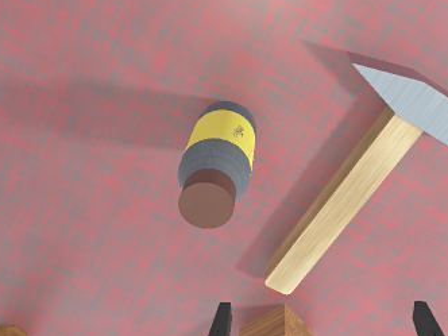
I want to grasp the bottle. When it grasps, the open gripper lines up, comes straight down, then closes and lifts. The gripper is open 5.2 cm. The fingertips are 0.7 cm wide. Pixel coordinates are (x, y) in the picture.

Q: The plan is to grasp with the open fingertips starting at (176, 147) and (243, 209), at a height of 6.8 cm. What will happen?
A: It's held firmly, and lifts cleanly.
